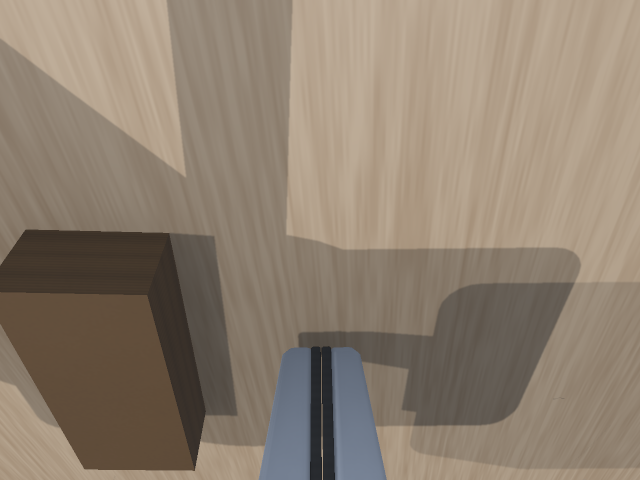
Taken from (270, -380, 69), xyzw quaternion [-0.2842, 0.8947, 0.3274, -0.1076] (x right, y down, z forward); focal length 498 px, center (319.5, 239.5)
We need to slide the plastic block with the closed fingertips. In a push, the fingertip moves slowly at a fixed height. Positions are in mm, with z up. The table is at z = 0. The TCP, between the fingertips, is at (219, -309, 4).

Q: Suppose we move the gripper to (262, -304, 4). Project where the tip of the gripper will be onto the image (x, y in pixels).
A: (116, 288)

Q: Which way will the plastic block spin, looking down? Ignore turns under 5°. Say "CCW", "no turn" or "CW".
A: CCW

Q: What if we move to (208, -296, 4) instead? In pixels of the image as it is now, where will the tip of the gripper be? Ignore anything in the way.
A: (324, 401)

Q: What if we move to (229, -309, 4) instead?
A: (280, 338)
